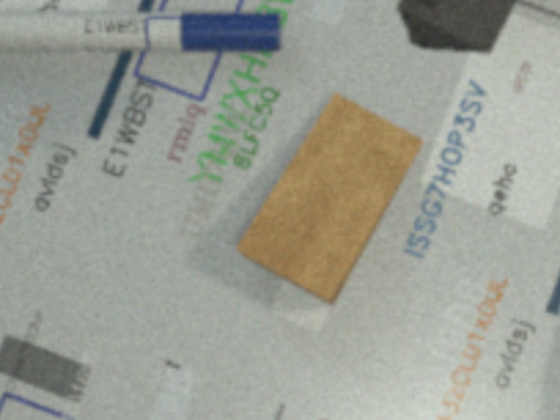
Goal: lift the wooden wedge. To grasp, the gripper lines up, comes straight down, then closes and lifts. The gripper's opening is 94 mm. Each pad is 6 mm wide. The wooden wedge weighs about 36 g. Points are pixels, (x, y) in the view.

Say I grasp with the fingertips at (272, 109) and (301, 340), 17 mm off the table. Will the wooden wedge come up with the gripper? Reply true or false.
false
